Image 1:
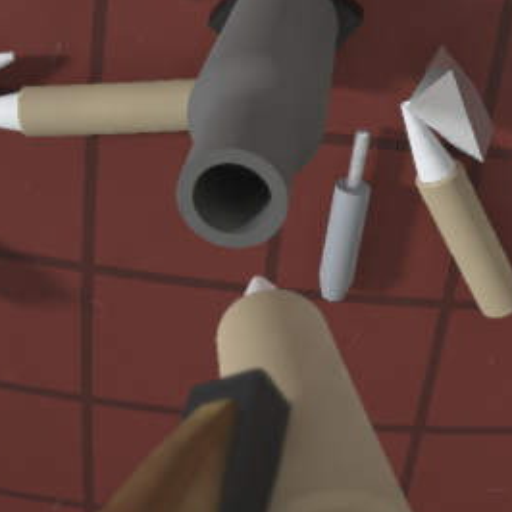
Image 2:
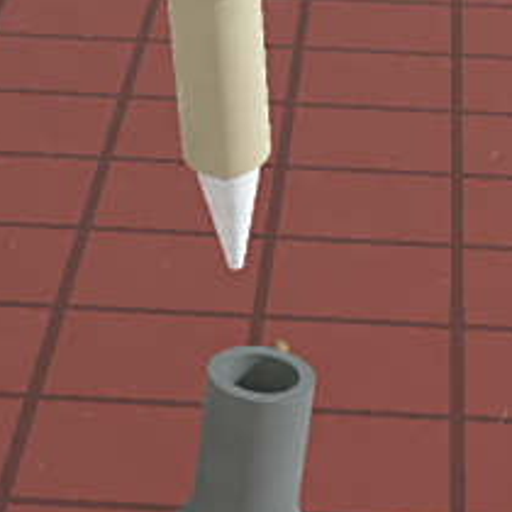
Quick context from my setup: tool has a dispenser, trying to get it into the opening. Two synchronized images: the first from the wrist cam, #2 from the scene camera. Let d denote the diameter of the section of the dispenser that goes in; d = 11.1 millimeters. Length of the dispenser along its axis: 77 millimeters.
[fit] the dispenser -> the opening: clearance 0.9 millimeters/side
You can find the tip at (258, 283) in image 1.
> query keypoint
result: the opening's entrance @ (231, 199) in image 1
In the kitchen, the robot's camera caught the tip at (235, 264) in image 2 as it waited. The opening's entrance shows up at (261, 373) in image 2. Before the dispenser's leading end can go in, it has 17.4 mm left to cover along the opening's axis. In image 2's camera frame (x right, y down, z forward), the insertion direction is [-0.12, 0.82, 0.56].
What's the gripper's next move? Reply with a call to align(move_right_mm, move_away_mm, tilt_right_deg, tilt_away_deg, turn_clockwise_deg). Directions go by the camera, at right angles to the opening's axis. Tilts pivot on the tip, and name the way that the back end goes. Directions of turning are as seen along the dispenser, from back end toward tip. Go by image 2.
align(6.5, -4.5, 8, 14, 0)
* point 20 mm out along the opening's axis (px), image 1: (214, 259)
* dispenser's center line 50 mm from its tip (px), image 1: (296, 427)
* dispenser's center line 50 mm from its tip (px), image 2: (215, 16)
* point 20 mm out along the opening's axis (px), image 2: (275, 268)
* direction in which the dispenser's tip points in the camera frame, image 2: [0.04, 0.66, 0.75]
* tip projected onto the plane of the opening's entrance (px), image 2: (224, 355)
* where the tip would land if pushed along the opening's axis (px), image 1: (269, 229)
